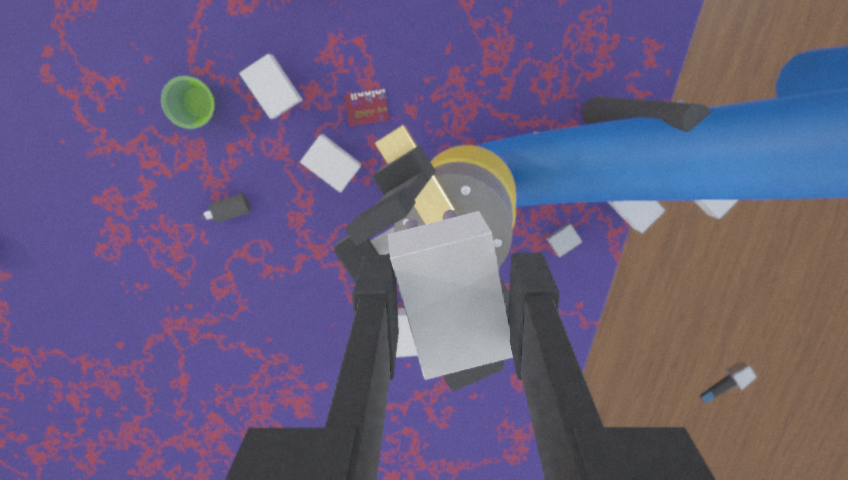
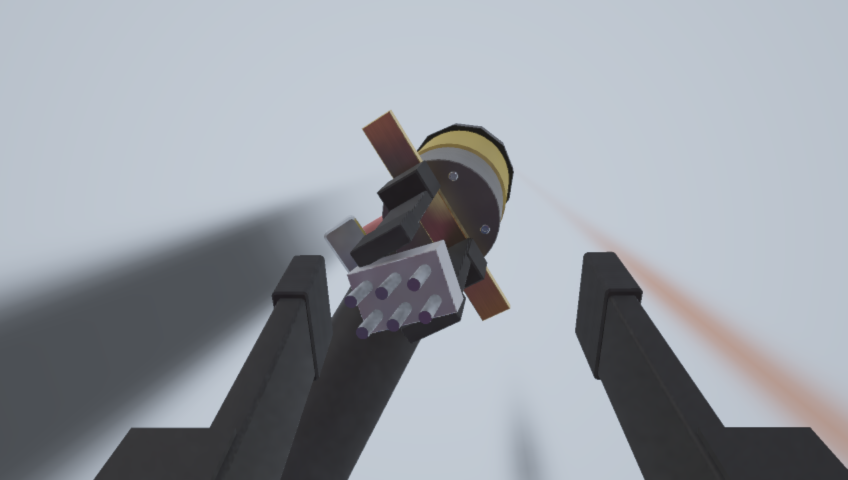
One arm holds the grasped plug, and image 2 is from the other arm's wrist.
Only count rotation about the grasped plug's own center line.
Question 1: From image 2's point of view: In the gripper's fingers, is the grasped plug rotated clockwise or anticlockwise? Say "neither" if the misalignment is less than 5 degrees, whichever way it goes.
Clockwise
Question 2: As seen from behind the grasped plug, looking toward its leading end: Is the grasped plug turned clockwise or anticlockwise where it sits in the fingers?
Anticlockwise
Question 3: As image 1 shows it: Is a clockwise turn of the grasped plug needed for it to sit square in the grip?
Yes
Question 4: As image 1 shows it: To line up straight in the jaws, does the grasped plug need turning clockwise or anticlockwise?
Clockwise
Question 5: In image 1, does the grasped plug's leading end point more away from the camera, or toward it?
Away
